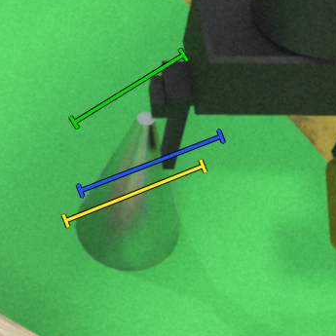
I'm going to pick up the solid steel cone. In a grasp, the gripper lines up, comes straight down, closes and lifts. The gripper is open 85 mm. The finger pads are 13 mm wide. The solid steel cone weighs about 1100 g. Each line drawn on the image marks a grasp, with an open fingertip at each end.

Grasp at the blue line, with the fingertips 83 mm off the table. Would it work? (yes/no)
no
